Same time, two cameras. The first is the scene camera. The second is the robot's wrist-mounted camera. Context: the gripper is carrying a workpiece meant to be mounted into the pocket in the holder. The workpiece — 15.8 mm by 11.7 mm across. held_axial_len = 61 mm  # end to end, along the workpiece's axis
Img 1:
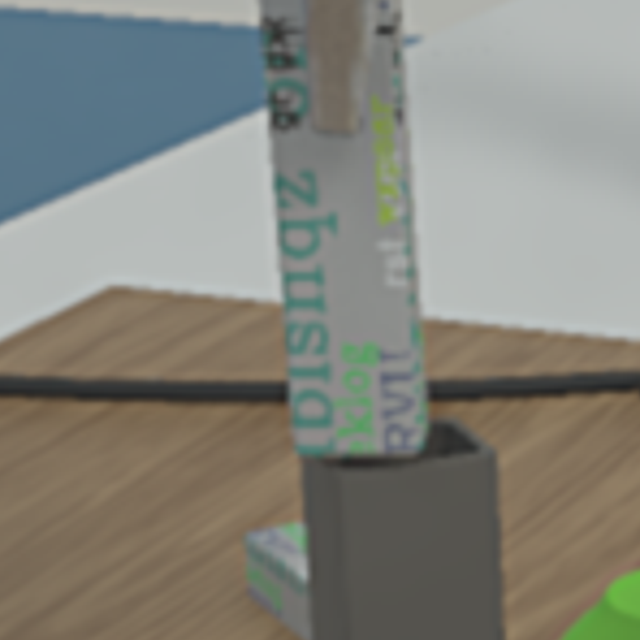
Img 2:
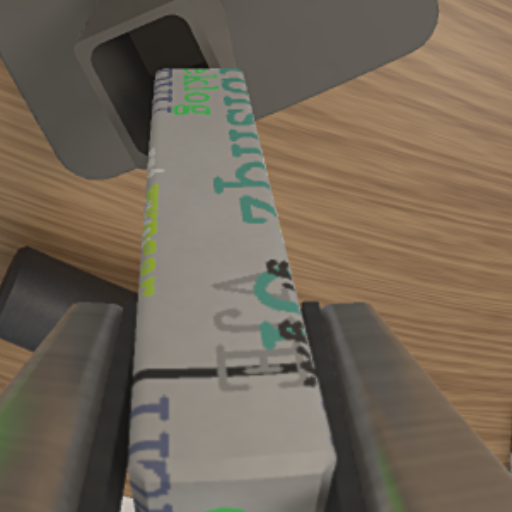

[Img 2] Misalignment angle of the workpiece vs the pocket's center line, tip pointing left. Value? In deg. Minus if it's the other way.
+1

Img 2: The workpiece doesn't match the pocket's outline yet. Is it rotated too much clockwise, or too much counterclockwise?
It's rotated too much clockwise.

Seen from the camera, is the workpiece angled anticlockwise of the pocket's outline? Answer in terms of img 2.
No

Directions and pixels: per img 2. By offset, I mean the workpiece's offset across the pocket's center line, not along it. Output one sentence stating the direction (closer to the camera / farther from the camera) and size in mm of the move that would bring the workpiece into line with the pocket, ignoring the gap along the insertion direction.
Move it 4 mm closer to the camera.

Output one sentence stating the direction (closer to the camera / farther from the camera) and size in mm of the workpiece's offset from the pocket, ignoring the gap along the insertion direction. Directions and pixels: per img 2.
The workpiece is 4 mm farther from the camera.

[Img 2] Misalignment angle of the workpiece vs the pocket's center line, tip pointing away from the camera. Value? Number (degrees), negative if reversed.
-1

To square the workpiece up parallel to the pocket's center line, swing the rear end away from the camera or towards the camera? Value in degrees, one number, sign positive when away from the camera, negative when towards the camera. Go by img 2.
-1
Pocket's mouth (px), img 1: [397, 445]
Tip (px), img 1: [362, 444]
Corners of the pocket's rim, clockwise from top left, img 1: [309, 438], [447, 419], [486, 452], [345, 472]
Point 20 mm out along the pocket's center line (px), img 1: [389, 293]
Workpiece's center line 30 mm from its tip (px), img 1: [345, 211]
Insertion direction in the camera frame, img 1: [-0.01, 0.92, 0.38]
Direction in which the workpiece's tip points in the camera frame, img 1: [0.00, 0.92, 0.40]
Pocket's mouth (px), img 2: [161, 88]
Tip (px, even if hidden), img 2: [199, 119]
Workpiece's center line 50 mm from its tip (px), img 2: [221, 409]
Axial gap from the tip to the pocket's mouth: 2 mm
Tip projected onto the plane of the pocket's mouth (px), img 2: [199, 113]
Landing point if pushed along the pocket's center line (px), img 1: [363, 458]

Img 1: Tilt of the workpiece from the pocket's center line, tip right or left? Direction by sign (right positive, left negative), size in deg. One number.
+1
